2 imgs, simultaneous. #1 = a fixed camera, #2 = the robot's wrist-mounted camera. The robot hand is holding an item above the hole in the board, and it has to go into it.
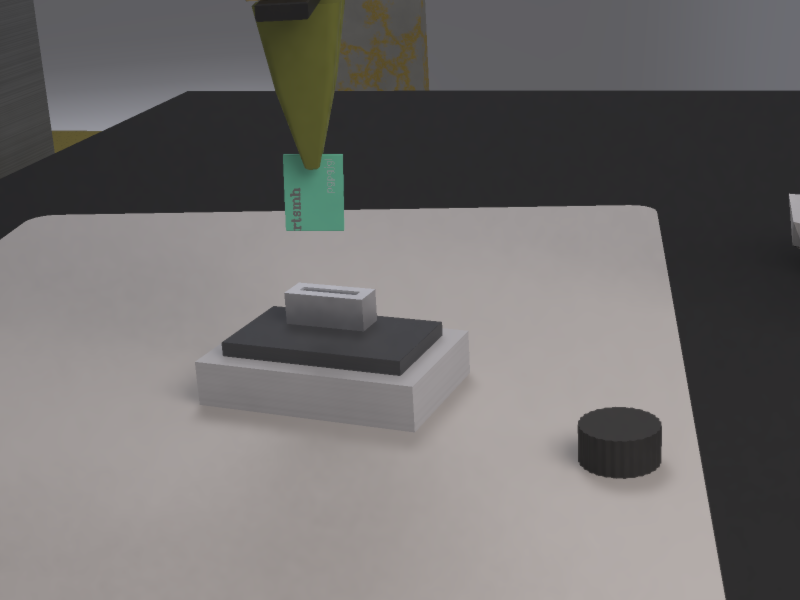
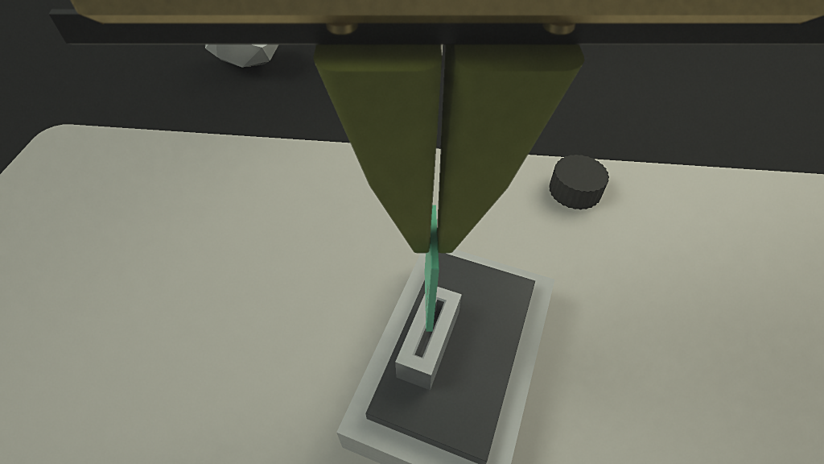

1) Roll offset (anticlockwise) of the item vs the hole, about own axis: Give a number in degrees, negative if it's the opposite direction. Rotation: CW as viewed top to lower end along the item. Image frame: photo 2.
+21
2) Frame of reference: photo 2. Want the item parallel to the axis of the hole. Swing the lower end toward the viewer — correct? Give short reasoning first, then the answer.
If it were straight, the item would be seen about 32° from end-on
It's seen about 34° from end-on
Its top leans 34 - 32 = 2° away from the viewer, so its lower end points toward the viewer
So: No
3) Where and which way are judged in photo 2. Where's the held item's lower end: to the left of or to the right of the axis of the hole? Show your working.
Lower end at [428, 299], hole at [430, 326]
Gap along the axis ≈ 26.2 mm
Pushed straight in, it lands at [426, 336]
Its miss has a component of 3.0 px to the left
Scale that way ≈ 2.68 px/mm
Offset = 3.0 / 2.68 = 1.1 mm
So: Left
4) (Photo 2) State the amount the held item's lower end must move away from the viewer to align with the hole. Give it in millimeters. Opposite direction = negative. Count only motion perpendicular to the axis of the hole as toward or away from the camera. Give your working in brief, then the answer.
Photo 2: lower end at [428, 299], hole at [430, 326]
Photo 1: lower end at [315, 230], hole at [329, 290]
Let g be the gap along the axis, d the offset away from photo 2's camera, and s the offset to the right in photo 2
s ≈ -1.1 mm
In photo 2 it looks 8.6 mm out along the axis: 0.48 g + 0.88 d + 0.01 s = 8.6
In photo 1 it looks 25.4 mm out along the axis: 0.95 g - 0.05 d - 0.32 s = 25.4
Solving: g = 26.1 mm, d = -4.5 mm
So: +4.5
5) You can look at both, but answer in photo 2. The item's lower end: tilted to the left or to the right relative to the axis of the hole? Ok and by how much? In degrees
Left, 1 degree
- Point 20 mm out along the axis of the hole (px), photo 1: [326, 245]
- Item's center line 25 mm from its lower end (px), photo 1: [313, 171]
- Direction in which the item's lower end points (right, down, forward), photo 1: [0.01, 0.93, 0.36]
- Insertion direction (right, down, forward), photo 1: [0.05, 0.94, 0.34]
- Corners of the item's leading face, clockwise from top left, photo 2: [424, 270], [430, 270], [432, 331], [425, 331]
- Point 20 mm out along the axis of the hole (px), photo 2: [431, 298]
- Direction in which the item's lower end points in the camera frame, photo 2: [-0.02, 0.67, 0.74]
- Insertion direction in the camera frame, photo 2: [0.00, 0.63, 0.77]
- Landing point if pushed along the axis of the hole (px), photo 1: [319, 290]
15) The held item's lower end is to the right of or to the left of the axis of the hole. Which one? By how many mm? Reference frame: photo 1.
Left, 4.1 mm
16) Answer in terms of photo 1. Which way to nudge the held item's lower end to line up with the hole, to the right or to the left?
Right
